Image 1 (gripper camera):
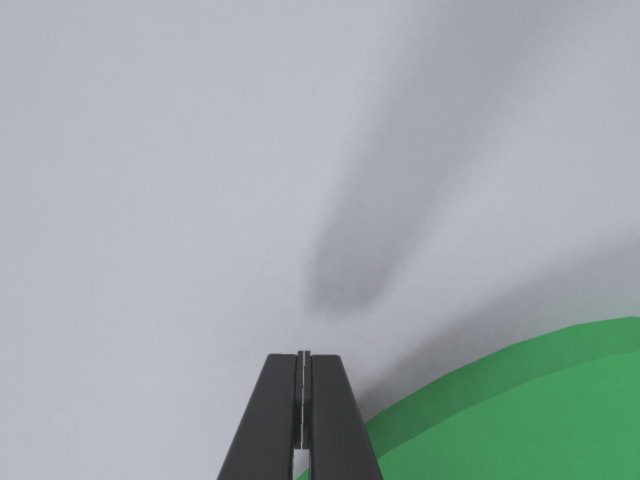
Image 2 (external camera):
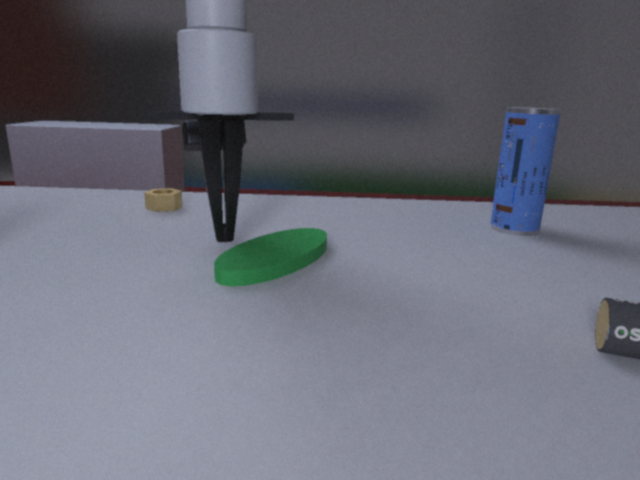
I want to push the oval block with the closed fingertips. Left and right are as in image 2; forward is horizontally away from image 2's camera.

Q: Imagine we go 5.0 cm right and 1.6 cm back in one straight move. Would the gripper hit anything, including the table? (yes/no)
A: yes
